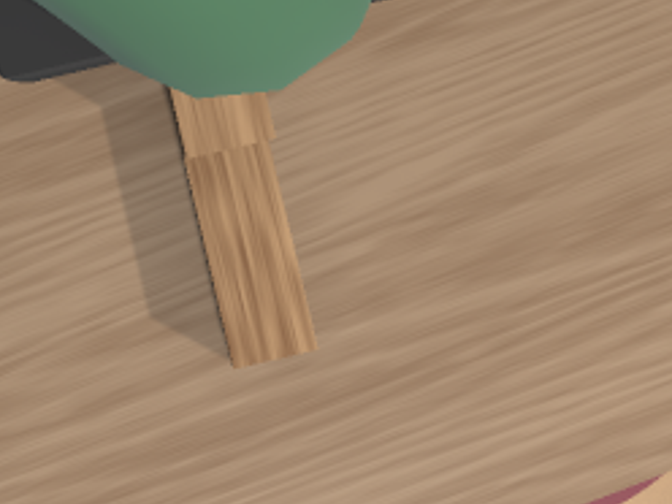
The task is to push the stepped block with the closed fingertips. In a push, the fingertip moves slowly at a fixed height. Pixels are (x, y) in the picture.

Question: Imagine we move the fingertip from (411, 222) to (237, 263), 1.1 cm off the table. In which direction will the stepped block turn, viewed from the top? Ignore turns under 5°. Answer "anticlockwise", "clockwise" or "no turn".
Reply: clockwise
